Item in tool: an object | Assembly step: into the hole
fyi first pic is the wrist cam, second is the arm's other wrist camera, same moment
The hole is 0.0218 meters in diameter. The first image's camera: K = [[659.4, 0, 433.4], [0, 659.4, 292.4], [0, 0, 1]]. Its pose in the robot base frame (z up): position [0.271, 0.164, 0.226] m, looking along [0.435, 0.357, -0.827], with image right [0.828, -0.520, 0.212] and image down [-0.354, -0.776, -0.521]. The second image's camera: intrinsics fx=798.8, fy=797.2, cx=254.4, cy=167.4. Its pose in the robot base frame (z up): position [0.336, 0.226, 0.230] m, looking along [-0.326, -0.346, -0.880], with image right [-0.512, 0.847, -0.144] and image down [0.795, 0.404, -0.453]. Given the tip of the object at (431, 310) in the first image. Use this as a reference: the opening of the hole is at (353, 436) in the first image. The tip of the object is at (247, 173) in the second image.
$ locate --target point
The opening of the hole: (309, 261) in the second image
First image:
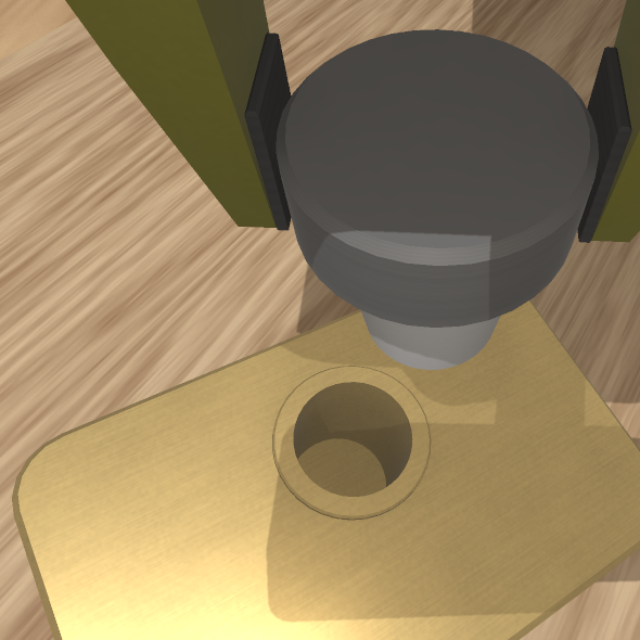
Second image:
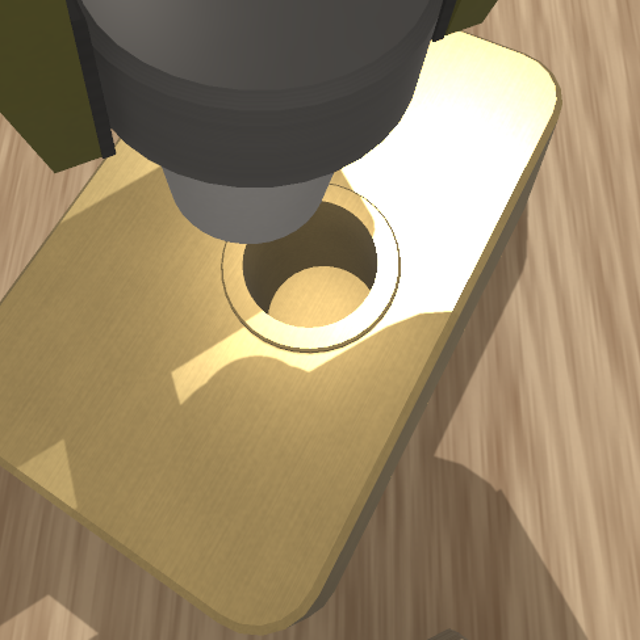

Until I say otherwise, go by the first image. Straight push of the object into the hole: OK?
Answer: No. Tilt the object's tail end 10.3° to the right and 3.2° further from the camera, pivoting on its bottom. Shift the object 4 mm to the left and 4 mm nearer to the camera. Then guide it straight in.
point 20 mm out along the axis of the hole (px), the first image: (368, 393)
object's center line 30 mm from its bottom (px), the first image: (437, 149)
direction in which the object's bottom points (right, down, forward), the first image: [-0.02, 0.53, 0.85]
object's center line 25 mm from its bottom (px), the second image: (252, 19)
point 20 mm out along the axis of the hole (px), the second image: (297, 211)
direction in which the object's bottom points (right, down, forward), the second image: [-0.02, 0.53, 0.85]
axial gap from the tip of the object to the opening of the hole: 42 mm
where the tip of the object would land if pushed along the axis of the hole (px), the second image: (288, 292)
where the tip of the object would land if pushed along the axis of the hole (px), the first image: (383, 423)
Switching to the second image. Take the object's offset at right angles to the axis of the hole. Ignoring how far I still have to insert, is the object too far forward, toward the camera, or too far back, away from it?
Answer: It's too far forward.
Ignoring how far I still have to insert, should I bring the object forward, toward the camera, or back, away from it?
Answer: I should bring it back.
